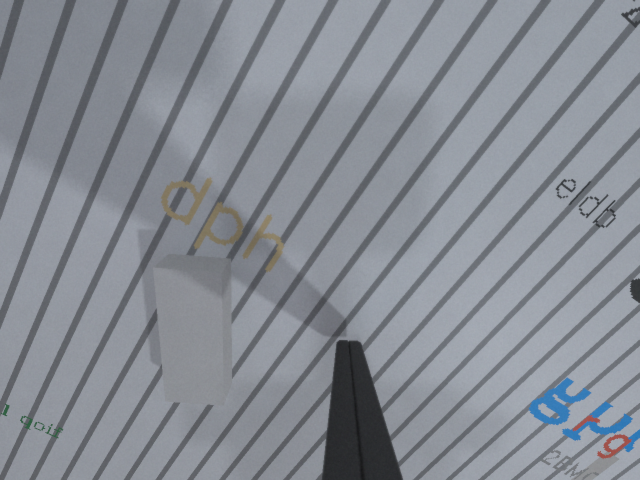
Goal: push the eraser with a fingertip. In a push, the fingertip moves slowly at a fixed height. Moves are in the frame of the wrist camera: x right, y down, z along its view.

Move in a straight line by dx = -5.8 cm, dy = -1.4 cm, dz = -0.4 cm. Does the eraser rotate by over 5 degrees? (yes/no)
yes
